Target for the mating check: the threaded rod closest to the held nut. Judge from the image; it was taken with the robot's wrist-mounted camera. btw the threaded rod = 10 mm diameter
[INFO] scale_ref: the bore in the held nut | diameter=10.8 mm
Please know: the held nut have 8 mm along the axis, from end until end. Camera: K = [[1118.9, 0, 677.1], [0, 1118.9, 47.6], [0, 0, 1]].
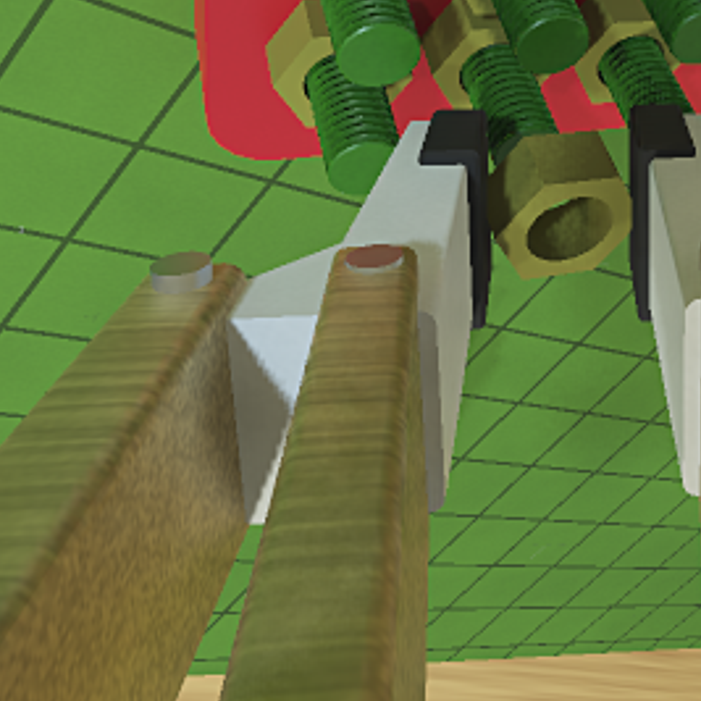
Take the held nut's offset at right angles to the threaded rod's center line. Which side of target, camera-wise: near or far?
Near.
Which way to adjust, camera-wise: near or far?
Far.
